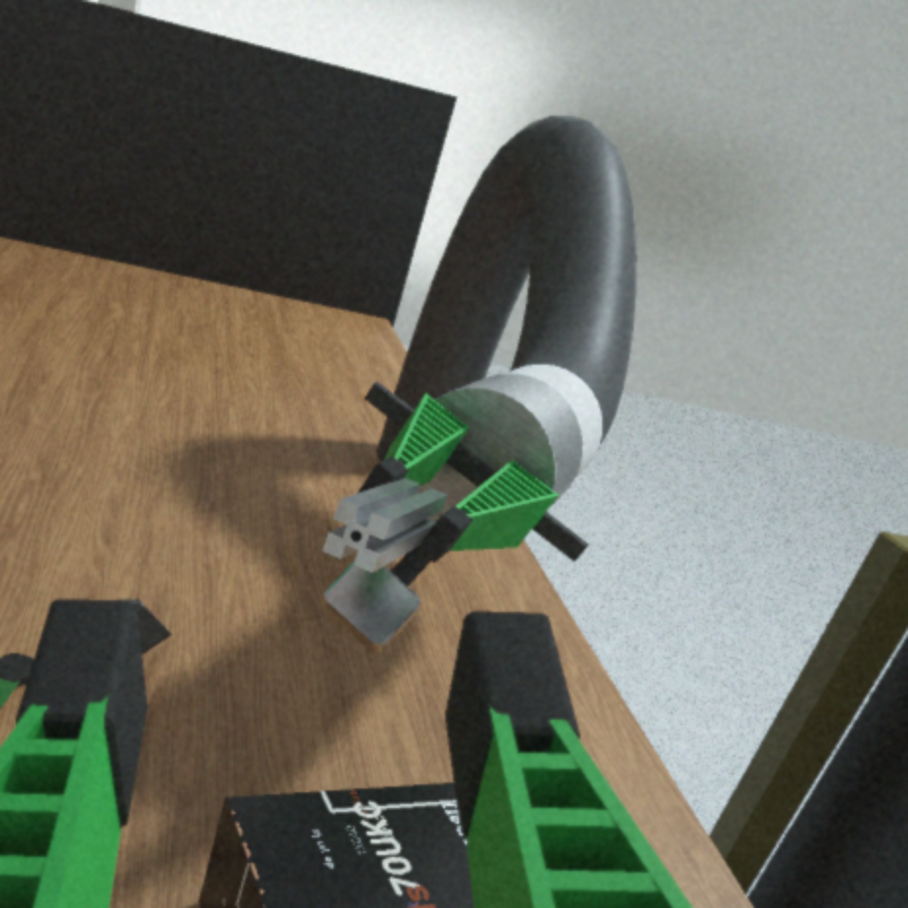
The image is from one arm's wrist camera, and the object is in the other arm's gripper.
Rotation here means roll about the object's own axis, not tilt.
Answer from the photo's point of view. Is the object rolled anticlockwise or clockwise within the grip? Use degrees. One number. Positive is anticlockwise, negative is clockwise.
17
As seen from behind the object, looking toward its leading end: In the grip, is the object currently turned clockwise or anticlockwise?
Clockwise
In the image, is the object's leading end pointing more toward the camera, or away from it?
Toward
